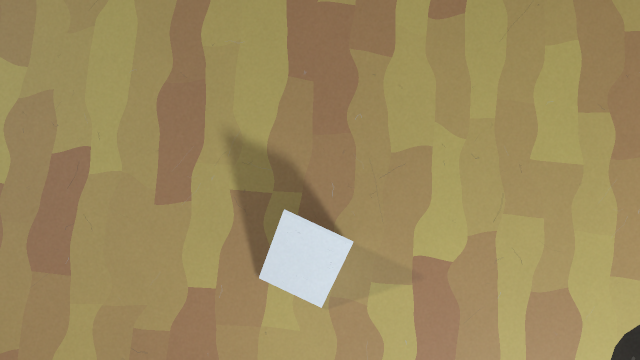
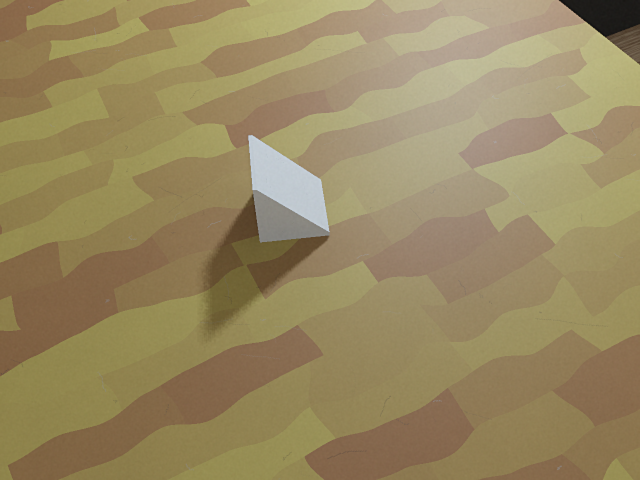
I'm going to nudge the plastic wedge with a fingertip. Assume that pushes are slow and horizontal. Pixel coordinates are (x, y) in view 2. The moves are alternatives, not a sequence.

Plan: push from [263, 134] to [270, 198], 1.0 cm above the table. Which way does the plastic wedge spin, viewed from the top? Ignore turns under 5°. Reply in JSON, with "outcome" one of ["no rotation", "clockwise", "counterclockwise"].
{"outcome": "counterclockwise"}

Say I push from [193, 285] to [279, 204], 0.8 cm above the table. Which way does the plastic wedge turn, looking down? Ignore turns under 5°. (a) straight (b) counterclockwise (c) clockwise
b

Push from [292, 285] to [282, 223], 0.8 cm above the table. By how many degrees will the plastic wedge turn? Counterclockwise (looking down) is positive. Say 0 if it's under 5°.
0

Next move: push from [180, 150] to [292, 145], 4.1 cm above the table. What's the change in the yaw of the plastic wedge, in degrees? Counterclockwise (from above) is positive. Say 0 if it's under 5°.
-62

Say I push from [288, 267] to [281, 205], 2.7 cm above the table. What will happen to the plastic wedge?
It slides along with almost no turn.

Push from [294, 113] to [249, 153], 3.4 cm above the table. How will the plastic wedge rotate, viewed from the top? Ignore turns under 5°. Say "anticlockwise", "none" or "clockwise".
anticlockwise

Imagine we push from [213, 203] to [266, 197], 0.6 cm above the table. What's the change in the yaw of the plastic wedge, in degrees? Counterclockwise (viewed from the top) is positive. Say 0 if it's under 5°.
-29

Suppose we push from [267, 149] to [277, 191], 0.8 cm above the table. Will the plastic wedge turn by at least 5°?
No.

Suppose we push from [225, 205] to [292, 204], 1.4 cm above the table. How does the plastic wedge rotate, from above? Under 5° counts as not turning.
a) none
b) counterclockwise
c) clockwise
b
